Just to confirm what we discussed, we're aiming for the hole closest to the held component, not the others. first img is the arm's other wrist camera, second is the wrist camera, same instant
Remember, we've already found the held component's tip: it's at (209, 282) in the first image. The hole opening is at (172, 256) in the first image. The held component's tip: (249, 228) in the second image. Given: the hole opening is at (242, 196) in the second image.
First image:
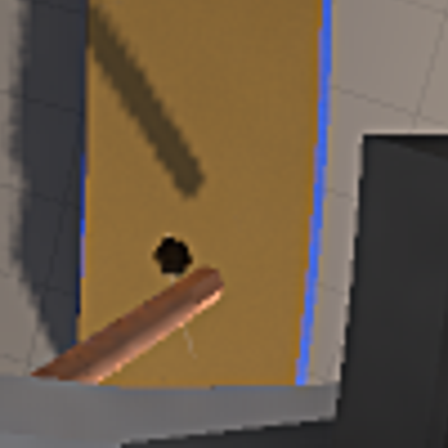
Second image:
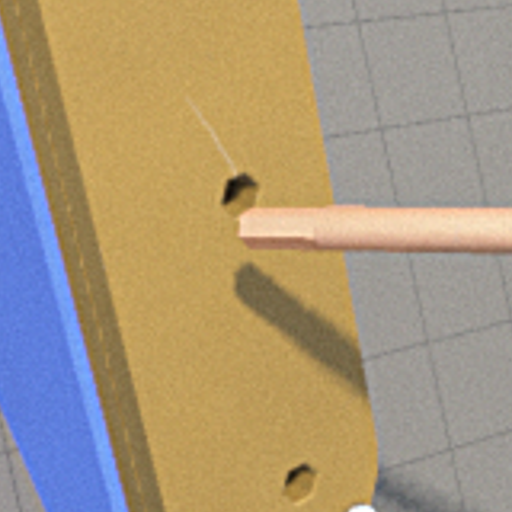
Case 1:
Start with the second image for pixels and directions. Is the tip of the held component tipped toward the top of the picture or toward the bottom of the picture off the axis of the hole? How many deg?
15° down
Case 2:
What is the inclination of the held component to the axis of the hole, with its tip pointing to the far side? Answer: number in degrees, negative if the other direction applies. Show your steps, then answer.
Tip at (249, 228)
20 mm back along its center line: (408, 229)
If it were straight, that would be at (367, 271)
The difference has a component of 32.9 px to the far side
At about 7.58 px/mm, that's 32.9 / 7.58 = 4.3 mm
Its rear end leans asin(4.3 / 20) = 12° that way, so its tip points to the near side
=> -12
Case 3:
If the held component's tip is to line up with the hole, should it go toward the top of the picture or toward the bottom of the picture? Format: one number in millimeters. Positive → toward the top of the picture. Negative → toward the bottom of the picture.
3.0
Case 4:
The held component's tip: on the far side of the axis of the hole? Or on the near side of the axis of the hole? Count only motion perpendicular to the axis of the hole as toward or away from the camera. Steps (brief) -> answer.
The second image: tip at (249, 228), hole at (242, 196)
The first image: tip at (209, 282), hole at (172, 256)
Let g be the gap along the axis, d the offset away from the second image's camera, and s the offset downward in the second image
s ≈ 3.0 mm
In the second image it looks 1.8 mm out along the axis: 0.59 g + 0.81 d - 0.01 s = 1.8
In the first image it looks 5.5 mm across the axis (right is positive): -0.93 d + 0.37 s = 5.5
Solving: g = 9.6 mm, d = -4.7 mm
=> Near side
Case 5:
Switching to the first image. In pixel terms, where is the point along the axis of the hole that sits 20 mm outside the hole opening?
(160, 293)
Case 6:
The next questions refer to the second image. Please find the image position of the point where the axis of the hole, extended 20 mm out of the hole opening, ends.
(351, 233)
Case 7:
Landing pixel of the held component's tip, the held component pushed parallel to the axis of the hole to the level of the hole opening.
(199, 210)
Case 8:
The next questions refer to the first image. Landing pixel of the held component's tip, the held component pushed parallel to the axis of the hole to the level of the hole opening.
(213, 265)
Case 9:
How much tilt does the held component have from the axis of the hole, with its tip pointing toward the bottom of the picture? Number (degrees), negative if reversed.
-8
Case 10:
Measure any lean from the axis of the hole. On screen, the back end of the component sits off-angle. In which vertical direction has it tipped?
Down
